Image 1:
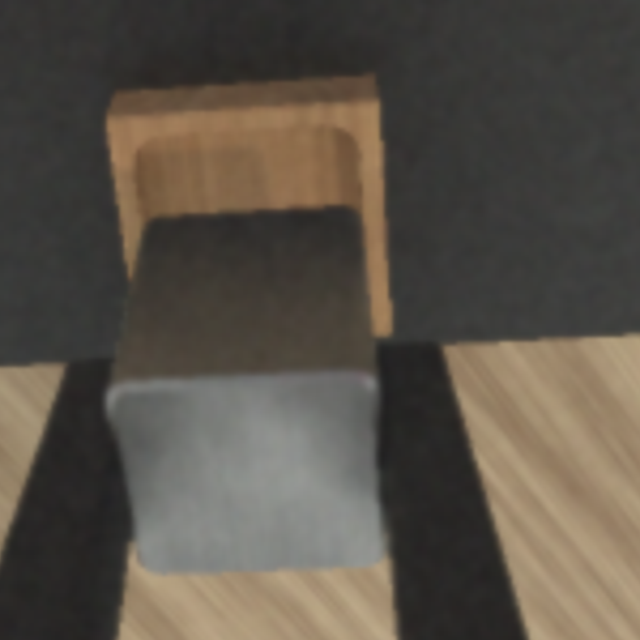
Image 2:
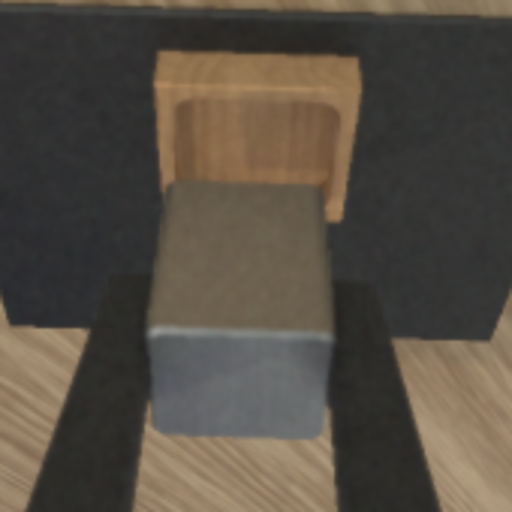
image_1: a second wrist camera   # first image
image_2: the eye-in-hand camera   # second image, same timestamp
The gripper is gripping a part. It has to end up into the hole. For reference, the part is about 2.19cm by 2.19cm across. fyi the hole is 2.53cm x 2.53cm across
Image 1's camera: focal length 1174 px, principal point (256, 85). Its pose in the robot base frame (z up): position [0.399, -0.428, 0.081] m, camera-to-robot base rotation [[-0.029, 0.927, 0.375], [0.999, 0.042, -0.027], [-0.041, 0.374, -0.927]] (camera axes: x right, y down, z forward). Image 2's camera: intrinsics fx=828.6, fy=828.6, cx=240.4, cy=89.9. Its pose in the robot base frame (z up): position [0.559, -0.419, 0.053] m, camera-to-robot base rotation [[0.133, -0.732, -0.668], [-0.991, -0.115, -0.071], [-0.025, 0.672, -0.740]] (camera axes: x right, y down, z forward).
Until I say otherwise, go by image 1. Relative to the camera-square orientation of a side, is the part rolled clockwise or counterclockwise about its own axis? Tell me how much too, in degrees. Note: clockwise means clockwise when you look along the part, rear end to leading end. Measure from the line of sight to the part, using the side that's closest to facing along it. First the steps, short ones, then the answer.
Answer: Across its leading end, its midline runs from (159, 302) to (362, 291)
Square to the camera, that would run from (158, 292) to (361, 302)
So it's rolled about 7° counterclockwise
Final answer: Counterclockwise, 7 deg
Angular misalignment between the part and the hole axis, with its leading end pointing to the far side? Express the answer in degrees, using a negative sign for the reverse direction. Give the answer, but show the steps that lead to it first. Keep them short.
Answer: Leading end at (260, 297)
20 mm back along its center line: (253, 439)
If it were straight, that would be at (251, 422)
The difference has a component of 16.6 px to the far side
At about 9.43 px/mm, that's 16.6 / 9.43 = 1.8 mm
Its rear end leans asin(1.8 / 20) = 5° that way, so its leading end points to the near side
Final answer: -5
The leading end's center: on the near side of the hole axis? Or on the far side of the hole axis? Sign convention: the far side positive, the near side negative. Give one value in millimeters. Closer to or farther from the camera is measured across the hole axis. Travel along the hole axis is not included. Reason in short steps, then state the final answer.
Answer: Image 1: leading end at (260, 297), hole at (252, 230)
Image 2: leading end at (243, 235), hole at (254, 159)
Let g be the gap along the axis, d the offset away from image 1's camera, and s the offset to the right in image 1
s ≈ 1.3 mm
In image 1 it looks 6.6 mm out along the axis: 0.49 g + 0.87 d - 0.01 s = 6.6
In image 2 it looks 10.9 mm out along the axis: 0.73 g - 0.67 d - 0.12 s = 10.9
Solving: g = 14.6 mm, d = -0.6 mm
Final answer: -0.6
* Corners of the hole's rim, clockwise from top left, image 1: (129, 137), (357, 122), (369, 319), (156, 330)
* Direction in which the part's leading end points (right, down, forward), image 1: [0.03, -0.45, 0.89]
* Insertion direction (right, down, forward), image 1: [0.04, -0.37, 0.93]
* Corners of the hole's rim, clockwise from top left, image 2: (170, 97), (343, 102), (328, 213), (176, 208)
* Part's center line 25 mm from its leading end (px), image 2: (238, 389)
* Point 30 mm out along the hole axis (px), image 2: (251, 328)
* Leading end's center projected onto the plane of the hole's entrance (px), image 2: (245, 160)
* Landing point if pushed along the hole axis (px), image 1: (264, 227)
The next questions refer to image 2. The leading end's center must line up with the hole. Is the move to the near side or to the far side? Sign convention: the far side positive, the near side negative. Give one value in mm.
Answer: -0.3
